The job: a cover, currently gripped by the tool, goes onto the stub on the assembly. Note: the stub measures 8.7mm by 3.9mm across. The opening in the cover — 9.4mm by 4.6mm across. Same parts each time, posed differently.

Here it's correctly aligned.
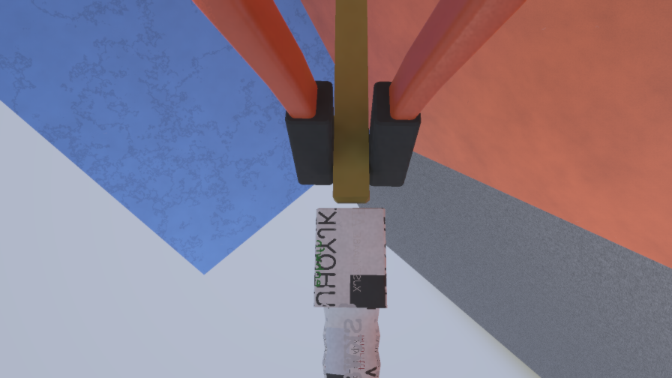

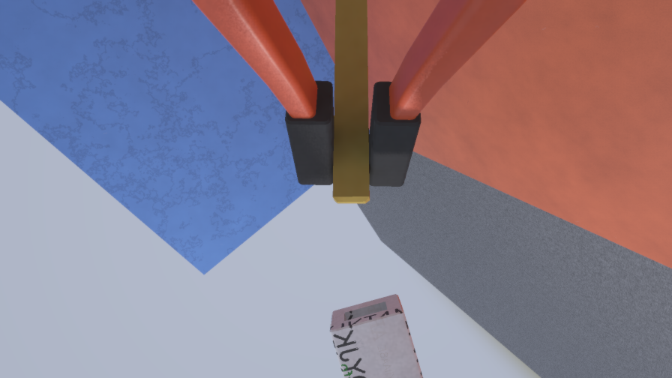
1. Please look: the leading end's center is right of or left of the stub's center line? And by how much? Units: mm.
right, 3.0 mm
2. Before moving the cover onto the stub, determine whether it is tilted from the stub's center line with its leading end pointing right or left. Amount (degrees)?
left, 16°
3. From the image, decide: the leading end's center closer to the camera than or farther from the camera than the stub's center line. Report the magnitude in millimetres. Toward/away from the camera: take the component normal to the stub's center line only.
closer, 3.1 mm
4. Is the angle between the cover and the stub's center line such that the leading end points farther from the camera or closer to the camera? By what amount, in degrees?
closer, 20°
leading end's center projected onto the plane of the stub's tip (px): [364, 199]
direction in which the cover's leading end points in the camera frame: [-0.28, -0.96, -0.06]

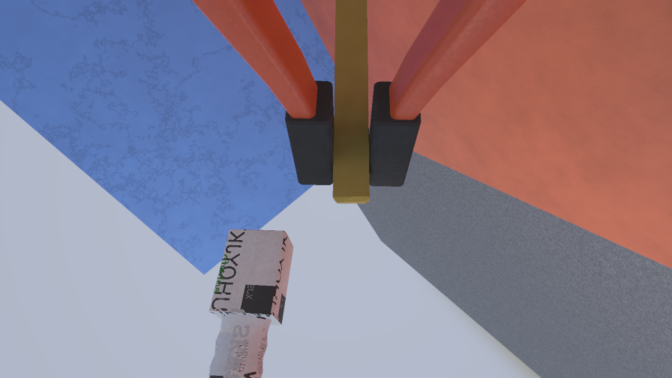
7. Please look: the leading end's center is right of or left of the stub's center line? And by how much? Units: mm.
left, 22.3 mm
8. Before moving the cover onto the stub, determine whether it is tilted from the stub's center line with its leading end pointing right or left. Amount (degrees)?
right, 6°
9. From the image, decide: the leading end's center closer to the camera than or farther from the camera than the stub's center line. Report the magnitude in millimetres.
farther, 17.5 mm
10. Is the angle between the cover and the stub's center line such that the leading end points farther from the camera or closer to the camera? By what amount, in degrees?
farther, 15°
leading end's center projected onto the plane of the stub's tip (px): [264, 214]
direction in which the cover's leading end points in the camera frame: [0.09, -0.85, 0.52]

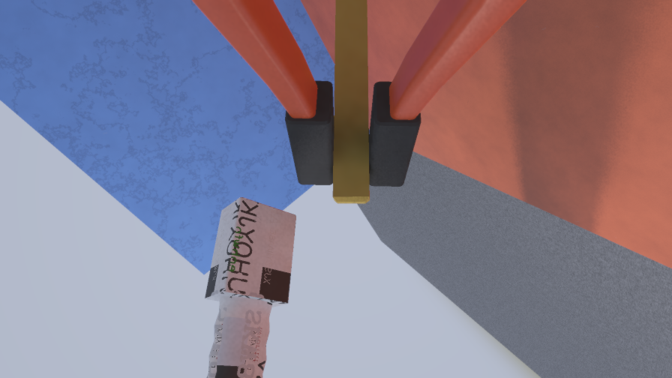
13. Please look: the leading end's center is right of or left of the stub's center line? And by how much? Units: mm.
left, 22.2 mm
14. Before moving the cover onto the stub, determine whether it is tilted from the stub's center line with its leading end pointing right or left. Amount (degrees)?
right, 3°
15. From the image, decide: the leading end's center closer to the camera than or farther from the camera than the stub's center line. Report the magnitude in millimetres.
farther, 5.5 mm
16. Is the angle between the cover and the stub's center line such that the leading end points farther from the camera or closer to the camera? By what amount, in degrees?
farther, 11°
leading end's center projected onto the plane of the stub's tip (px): [259, 205]
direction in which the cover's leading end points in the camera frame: [0.04, -0.89, 0.46]

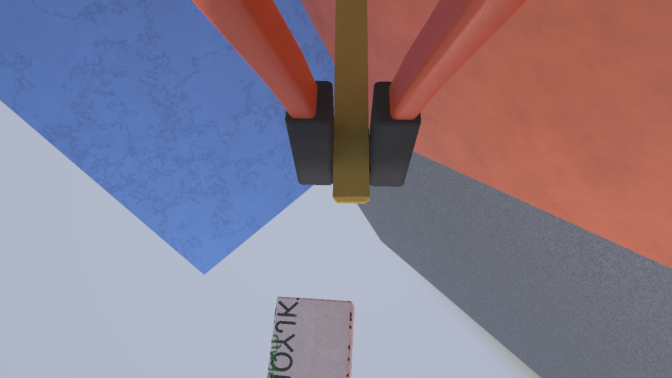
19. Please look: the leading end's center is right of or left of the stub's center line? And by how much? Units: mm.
left, 7.4 mm
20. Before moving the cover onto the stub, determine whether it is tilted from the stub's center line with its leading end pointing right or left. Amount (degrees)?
right, 3°
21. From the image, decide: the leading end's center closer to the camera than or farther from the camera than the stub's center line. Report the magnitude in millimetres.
closer, 3.5 mm
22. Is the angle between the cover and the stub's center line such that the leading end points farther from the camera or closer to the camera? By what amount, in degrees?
farther, 6°
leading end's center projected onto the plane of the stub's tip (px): [319, 198]
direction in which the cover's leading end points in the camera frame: [0.07, -0.93, 0.37]
